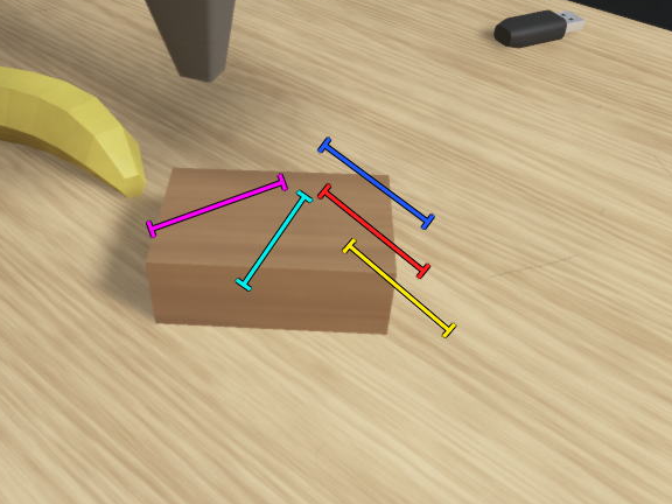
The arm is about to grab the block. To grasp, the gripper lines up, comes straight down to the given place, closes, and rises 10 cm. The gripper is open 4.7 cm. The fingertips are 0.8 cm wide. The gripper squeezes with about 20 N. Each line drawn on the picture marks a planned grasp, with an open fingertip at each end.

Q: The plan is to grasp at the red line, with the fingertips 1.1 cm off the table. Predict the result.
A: It slips out as the fingers close.
